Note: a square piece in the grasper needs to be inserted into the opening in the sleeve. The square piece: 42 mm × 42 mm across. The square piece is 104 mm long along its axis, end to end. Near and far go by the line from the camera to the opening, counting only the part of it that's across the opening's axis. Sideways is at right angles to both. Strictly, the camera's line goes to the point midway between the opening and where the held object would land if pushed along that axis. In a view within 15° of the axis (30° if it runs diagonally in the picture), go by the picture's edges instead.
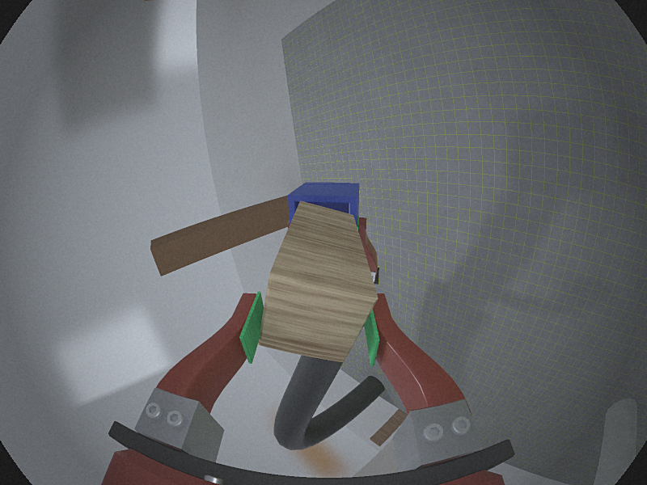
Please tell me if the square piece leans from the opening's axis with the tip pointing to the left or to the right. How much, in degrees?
8 degrees left
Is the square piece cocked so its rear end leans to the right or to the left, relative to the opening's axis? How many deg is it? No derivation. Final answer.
8 degrees right
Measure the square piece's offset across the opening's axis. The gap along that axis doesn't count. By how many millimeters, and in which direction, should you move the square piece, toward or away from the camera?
1.6 mm away from the camera
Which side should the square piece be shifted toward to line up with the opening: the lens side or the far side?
the far side
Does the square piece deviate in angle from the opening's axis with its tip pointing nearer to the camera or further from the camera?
Further
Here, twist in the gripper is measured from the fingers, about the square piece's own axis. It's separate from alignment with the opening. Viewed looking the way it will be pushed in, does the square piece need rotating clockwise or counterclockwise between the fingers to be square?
counterclockwise
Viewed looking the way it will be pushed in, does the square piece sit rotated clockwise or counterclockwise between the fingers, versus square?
clockwise
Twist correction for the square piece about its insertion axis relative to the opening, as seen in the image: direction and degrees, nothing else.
counterclockwise 16°
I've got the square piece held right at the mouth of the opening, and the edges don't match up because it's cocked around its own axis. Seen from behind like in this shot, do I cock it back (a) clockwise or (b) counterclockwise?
b
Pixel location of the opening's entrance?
(322,228)
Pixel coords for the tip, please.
(319,231)
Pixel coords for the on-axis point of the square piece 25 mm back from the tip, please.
(318,245)
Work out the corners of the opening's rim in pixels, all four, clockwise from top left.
(295,202), (349,203), (347,253), (298,250)
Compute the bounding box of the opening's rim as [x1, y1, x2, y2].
[295, 202, 349, 253]
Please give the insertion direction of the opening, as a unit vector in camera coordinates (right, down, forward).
[0.18, -0.42, 0.89]
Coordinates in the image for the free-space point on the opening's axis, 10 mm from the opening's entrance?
(319,232)
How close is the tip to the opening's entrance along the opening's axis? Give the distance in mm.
11.8 mm
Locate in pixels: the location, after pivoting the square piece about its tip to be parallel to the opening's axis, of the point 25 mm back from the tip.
(313,245)
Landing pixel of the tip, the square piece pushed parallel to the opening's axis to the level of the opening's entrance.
(322,226)
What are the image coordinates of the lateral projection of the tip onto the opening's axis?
(319,233)
